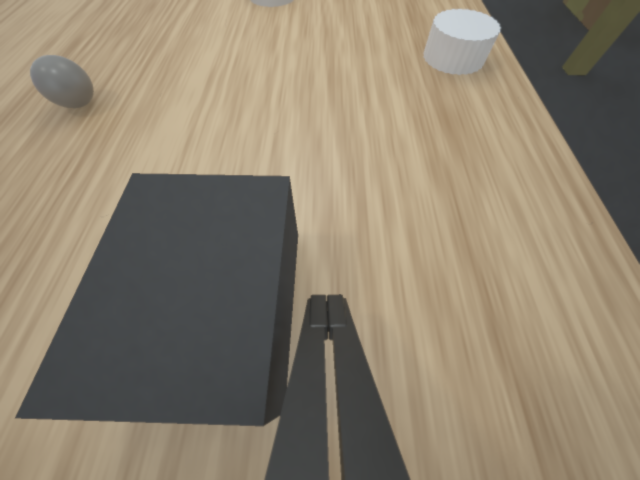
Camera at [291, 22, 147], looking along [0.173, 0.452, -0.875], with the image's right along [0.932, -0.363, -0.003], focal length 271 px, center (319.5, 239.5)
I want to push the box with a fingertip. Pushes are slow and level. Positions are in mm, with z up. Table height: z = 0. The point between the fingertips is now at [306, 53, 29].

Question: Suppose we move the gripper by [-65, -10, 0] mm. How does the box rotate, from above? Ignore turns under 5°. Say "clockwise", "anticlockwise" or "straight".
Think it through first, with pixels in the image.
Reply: The push goes from [326, 300] to [181, 384].
In the image, it goes mostly left.
The center of mass is at [208, 292].
The push's line passes below the center of mass.
Pushing left, below the center of mass, turns it clockwise.
Answer: clockwise
